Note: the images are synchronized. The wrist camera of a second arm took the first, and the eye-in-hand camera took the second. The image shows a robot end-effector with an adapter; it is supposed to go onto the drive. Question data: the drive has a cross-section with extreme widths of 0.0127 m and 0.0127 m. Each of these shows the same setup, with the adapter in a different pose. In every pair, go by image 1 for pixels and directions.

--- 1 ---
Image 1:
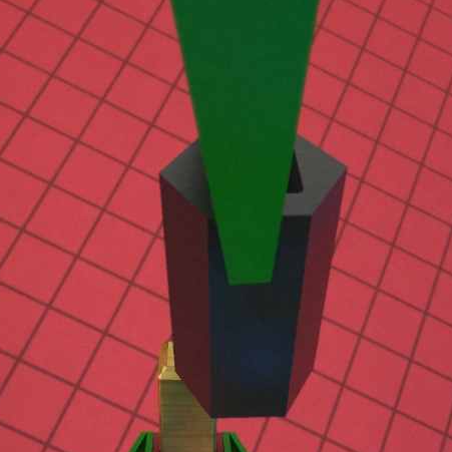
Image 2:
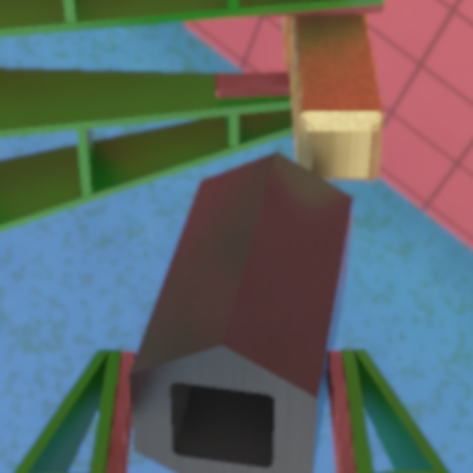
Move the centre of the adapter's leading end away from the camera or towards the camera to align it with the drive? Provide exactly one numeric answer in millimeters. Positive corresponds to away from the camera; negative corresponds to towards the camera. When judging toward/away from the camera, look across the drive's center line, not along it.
9.1
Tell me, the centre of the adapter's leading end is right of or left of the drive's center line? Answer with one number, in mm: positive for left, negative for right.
-11.4
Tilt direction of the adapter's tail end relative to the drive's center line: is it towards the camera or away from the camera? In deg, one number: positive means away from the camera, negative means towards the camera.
-11
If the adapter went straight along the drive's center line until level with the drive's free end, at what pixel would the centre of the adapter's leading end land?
(243, 382)
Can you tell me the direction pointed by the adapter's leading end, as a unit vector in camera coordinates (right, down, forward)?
[0.03, 0.68, 0.73]

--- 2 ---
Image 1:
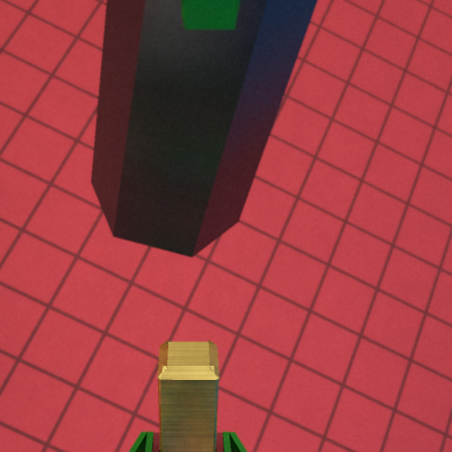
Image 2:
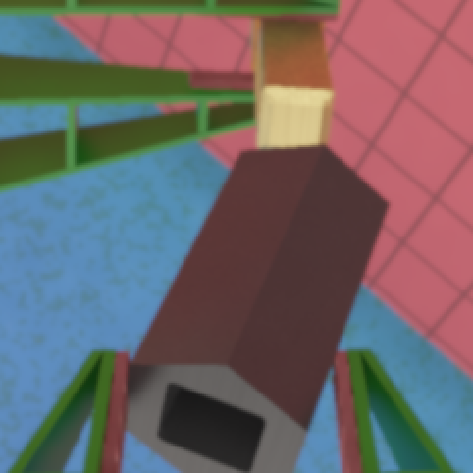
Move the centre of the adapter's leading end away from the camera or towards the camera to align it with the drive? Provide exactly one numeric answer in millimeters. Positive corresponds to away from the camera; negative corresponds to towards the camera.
0.2
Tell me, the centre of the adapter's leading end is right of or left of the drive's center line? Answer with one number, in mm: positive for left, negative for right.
4.3
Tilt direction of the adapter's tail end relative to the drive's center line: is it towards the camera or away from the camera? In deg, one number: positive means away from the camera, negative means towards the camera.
-19
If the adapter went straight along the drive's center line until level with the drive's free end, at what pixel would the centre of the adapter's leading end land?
(168, 354)
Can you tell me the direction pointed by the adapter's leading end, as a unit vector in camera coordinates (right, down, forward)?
[-0.20, 0.56, 0.80]
